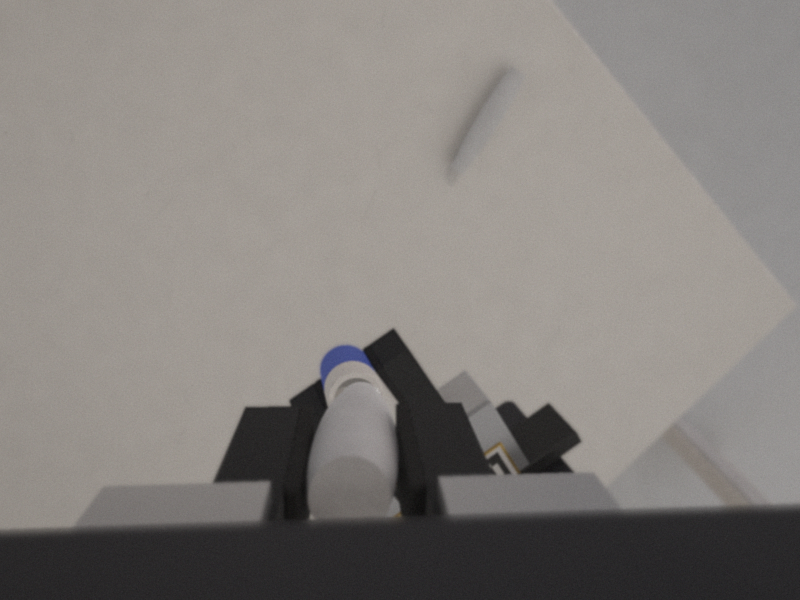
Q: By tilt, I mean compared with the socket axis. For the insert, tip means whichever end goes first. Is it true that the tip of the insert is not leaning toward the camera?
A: Yes
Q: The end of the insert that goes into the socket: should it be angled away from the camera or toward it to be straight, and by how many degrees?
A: Toward the camera, 14°
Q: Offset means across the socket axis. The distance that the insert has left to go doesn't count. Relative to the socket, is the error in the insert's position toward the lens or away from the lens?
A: Toward the lens
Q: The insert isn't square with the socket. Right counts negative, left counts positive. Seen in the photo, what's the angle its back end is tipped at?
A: 5°
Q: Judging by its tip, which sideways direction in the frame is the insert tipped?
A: Right
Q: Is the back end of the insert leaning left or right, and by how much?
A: Left, 5°
